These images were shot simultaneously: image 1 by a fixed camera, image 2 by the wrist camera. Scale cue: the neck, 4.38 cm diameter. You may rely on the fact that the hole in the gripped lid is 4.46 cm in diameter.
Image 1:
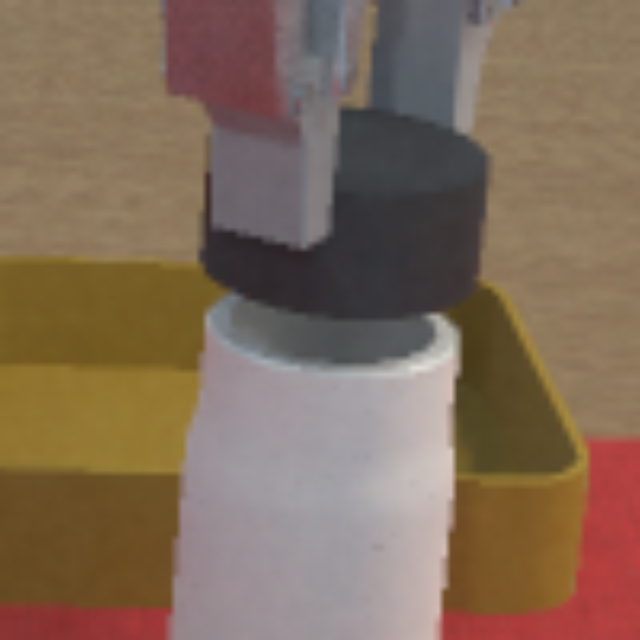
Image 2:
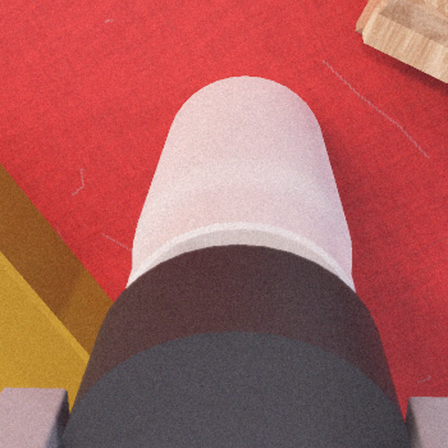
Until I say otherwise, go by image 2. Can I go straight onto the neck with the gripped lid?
Yes. It's lined up and straight, so slide it straight on.
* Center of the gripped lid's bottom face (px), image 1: x=338, y=268
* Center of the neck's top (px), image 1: x=333, y=323
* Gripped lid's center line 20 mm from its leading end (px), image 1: x=349, y=157
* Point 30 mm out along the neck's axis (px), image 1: x=349, y=157
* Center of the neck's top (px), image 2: x=240, y=332
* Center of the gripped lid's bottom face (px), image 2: x=239, y=370
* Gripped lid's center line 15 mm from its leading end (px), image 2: x=237, y=440
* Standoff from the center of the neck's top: 0.0101 m
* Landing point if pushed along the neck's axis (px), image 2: x=240, y=332
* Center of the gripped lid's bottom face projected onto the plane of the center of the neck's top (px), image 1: x=333, y=323
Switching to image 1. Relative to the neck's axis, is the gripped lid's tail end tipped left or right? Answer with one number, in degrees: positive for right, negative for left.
0.0
